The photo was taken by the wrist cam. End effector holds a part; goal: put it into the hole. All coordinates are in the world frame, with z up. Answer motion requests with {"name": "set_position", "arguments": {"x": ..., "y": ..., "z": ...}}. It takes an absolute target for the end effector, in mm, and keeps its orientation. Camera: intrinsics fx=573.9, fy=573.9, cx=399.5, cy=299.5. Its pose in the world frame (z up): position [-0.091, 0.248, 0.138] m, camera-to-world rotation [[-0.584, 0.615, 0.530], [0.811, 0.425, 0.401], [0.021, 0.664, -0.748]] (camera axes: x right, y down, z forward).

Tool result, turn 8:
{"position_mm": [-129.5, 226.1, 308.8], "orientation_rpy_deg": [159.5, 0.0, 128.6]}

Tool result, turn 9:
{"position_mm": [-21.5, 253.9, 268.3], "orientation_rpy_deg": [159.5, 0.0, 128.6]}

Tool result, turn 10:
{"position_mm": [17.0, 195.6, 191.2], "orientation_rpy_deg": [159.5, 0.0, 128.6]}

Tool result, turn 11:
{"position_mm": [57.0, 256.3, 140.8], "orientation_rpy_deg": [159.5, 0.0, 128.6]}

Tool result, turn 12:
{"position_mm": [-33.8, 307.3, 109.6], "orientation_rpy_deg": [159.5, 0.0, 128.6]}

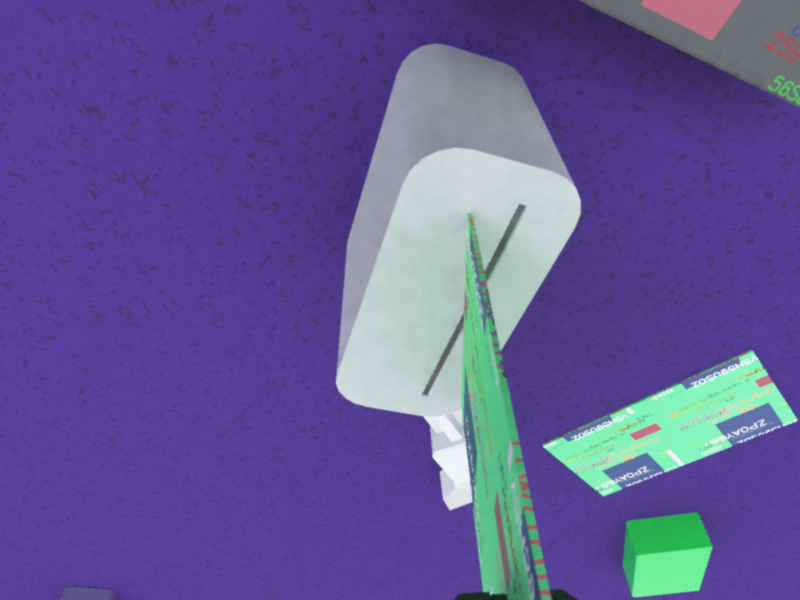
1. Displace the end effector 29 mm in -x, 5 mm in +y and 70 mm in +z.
{"name": "set_position", "arguments": {"x": -62.8, "y": 312.3, "z": 179.6}}
